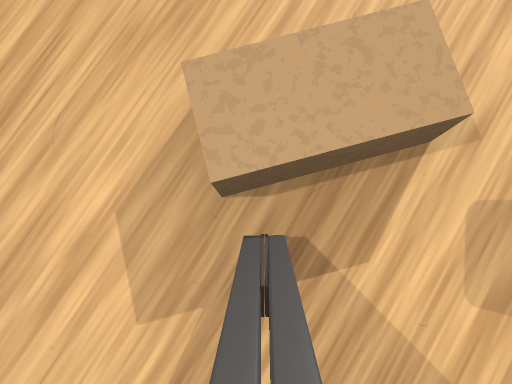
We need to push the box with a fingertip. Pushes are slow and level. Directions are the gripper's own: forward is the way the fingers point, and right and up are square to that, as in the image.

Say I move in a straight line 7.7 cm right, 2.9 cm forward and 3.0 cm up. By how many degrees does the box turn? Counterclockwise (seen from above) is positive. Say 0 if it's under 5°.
0

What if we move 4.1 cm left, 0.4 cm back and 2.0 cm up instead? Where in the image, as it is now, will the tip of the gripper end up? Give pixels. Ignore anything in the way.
[125, 208]
